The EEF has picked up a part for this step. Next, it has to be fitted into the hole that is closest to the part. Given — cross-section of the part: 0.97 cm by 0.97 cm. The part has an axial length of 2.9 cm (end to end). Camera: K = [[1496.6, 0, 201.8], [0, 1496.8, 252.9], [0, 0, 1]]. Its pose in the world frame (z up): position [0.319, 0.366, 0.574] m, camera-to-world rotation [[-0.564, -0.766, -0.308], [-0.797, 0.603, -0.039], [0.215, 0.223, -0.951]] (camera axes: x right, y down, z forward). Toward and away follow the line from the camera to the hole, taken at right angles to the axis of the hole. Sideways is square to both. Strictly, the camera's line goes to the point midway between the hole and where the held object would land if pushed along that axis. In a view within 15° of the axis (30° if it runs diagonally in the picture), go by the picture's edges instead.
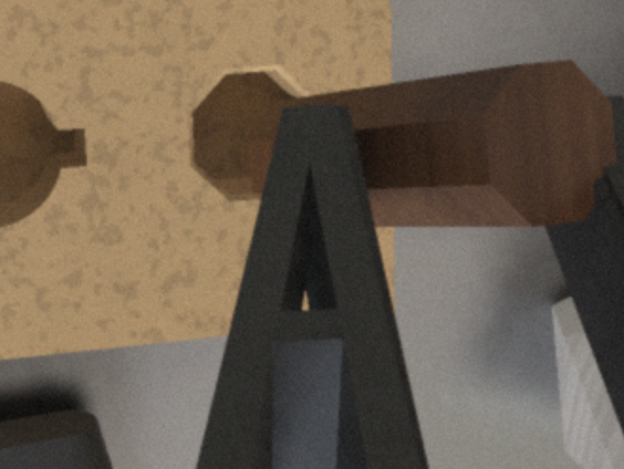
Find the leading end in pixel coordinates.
[304, 161]
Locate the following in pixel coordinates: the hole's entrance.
[254, 133]
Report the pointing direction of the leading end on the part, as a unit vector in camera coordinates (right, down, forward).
[-0.45, -0.02, 0.89]
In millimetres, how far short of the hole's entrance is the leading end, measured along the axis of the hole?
21 mm
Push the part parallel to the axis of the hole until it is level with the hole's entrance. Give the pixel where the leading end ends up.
[240, 123]
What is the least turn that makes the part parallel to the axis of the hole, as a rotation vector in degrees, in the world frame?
[-18, -1, 0]
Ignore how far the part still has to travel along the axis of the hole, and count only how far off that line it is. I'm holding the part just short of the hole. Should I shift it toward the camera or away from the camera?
I should shift it away from the camera.
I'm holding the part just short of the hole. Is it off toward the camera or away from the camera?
It's off toward the camera.
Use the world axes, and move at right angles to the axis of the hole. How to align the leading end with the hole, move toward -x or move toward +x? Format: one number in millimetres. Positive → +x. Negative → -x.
-2
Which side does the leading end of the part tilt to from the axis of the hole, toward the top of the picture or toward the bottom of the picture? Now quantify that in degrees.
17 deg down
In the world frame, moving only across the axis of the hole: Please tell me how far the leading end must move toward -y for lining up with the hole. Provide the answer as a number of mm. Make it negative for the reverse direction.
1
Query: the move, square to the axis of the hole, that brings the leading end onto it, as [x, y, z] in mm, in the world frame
[-1.6, -0.5, 0.0]
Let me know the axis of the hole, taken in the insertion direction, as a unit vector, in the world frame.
[0.00, 0.00, -1.00]
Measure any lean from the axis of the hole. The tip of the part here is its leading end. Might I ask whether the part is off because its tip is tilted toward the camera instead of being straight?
Yes
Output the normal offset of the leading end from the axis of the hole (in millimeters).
2
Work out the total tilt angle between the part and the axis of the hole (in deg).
18
